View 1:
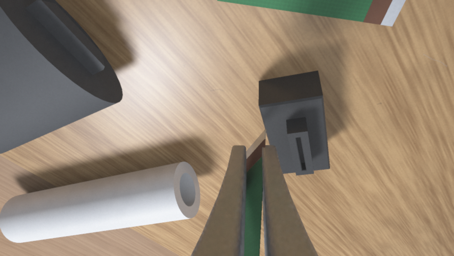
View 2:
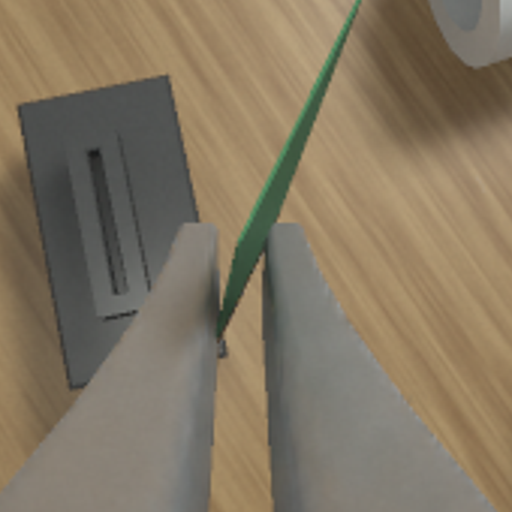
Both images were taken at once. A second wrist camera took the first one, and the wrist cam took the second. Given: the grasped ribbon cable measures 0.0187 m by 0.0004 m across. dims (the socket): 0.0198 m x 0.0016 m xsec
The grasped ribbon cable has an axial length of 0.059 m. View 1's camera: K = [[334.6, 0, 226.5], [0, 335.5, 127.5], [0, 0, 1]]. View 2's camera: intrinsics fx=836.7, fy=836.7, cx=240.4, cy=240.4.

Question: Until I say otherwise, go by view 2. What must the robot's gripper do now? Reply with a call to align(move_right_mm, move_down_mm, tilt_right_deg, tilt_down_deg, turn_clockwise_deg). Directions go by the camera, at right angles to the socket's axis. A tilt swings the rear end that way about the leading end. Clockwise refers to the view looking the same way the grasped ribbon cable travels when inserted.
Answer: align(-18.1, -10.3, -3, 7, -38)
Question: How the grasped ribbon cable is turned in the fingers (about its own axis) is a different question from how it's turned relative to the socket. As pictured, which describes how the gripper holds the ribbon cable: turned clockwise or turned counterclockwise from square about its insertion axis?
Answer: It's held turned clockwise from square.
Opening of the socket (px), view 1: (301, 155)
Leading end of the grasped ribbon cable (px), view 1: (253, 143)
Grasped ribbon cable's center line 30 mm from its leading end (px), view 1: (247, 223)
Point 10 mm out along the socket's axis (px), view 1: (303, 176)
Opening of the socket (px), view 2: (106, 220)
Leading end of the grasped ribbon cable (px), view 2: (241, 294)
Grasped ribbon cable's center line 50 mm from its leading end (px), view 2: (286, 161)
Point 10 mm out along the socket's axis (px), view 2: (94, 207)
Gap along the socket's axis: 3 mm
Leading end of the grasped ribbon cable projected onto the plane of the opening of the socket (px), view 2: (240, 296)
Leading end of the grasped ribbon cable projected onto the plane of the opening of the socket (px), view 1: (253, 136)
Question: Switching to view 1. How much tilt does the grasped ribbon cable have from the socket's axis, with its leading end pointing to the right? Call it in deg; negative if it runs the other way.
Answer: +3
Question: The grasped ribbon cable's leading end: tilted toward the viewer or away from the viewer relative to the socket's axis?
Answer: Toward
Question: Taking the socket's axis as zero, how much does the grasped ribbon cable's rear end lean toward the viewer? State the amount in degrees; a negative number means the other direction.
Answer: -7
